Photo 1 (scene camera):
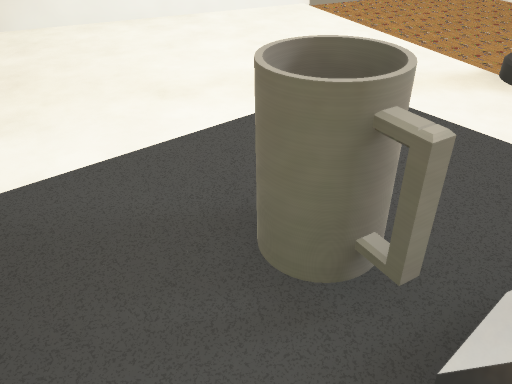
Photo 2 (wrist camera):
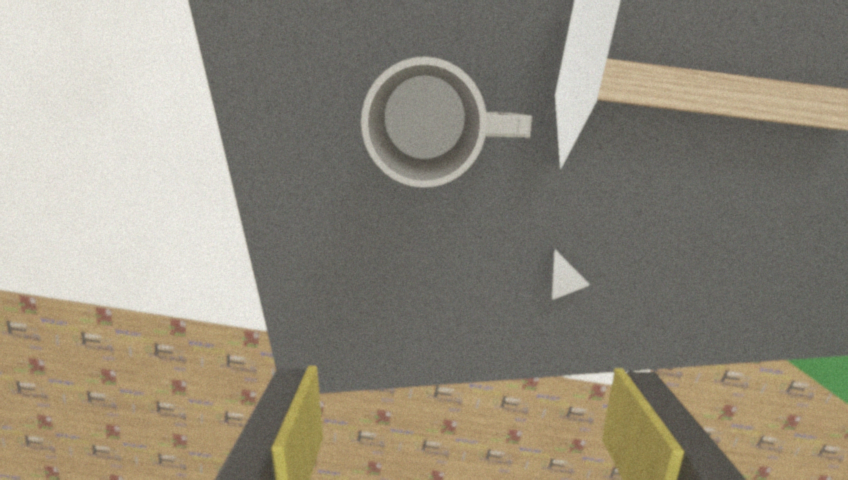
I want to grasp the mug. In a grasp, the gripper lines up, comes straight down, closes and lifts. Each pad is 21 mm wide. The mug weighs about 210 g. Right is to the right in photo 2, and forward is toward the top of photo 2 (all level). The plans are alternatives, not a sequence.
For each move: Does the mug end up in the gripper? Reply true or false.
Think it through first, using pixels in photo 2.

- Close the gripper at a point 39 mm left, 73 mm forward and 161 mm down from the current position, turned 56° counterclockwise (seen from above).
Open fingertips: (340, 144) and (406, 37)
Their height above the table: 94 mm
Way in: clear.
The fingers overlap it by 8 mm from their tips.
They meet a corner or a slope.
That's too steep for friction to hold.
Answer: false

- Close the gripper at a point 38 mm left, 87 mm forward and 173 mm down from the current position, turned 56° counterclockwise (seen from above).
Open fingertips: (343, 117) and (408, 11)
Their height above the table: 81 mm
Way in: clear.
The fingers overlap it by 20 mm from their tips.
They only catch its edge, so the first finger pushes it aside.
Answer: false
